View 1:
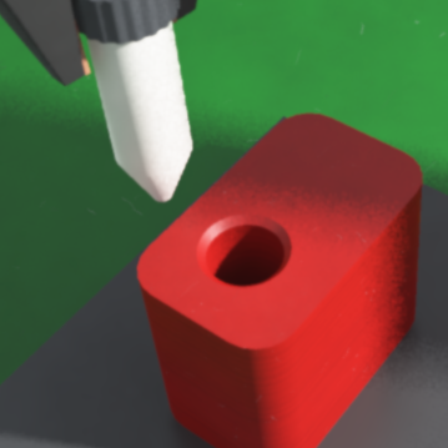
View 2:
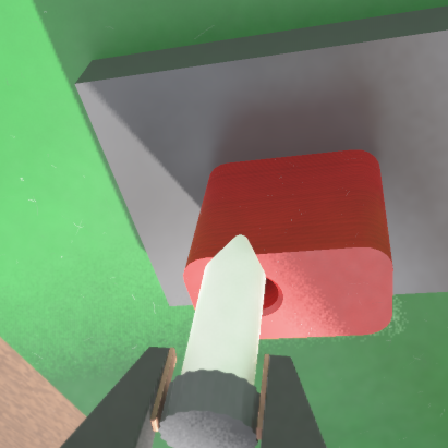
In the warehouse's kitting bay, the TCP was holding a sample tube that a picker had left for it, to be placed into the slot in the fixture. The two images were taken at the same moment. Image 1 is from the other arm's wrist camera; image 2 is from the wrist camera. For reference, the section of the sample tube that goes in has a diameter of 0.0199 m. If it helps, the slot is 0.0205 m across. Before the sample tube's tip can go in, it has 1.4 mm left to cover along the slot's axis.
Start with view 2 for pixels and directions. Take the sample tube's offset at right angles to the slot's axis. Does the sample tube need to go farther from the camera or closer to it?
Farther from the camera, by 28.5 mm.
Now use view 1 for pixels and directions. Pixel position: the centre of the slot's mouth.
(244, 249)
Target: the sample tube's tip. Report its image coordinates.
(162, 194)
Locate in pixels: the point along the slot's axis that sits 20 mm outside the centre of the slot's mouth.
(237, 197)
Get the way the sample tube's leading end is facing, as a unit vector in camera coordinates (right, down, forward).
[0.03, 0.70, 0.72]
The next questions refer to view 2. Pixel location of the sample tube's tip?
(240, 240)
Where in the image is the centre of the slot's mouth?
(251, 296)
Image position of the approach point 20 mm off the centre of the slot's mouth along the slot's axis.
(246, 336)
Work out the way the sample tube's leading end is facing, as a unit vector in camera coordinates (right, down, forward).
[0.09, -0.73, 0.68]
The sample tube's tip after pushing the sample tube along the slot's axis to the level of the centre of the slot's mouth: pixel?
(241, 237)
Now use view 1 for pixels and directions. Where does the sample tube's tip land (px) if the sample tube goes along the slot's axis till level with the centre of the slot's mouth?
(163, 198)
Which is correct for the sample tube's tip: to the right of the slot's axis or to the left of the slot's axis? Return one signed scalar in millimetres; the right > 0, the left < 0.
-18.7
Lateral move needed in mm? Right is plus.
18.7 mm
